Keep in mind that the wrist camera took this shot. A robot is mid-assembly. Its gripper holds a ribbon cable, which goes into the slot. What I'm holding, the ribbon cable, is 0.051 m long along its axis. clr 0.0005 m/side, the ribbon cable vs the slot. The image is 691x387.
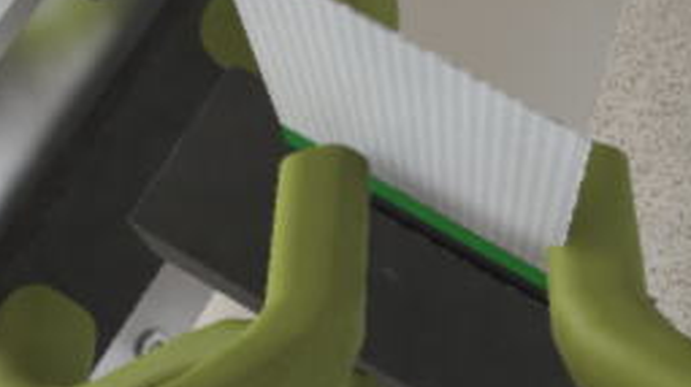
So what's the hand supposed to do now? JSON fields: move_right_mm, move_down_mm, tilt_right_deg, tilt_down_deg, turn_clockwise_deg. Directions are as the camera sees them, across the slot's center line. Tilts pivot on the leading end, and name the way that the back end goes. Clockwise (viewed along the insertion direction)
{"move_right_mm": 0.3, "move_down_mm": -1.7, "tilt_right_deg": 0, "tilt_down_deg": 0, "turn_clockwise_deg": 0}
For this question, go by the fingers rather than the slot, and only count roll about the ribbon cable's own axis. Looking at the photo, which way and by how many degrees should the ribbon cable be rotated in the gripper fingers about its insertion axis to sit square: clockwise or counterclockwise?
counterclockwise, 31°
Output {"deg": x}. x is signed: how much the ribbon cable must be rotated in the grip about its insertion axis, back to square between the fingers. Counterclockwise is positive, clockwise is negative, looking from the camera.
{"deg": 31}
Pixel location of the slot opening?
(423, 227)
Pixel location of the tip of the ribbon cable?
(418, 224)
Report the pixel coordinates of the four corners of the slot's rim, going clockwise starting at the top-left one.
(304, 150), (555, 293), (548, 306), (296, 163)
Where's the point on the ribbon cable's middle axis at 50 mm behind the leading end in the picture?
(397, 41)
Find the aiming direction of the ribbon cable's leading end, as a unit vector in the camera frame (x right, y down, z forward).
[0.01, 0.38, 0.92]
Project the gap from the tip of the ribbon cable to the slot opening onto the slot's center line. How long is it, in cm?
Hard to tell when looking along the axis: probably 0.3 to 1.9 cm. A side view would settle it.
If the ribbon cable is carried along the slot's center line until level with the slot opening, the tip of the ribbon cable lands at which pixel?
(420, 243)
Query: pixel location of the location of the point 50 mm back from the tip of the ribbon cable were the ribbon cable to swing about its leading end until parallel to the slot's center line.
(398, 42)
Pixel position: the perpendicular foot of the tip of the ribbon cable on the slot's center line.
(421, 207)
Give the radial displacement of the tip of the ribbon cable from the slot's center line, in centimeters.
0.2 cm
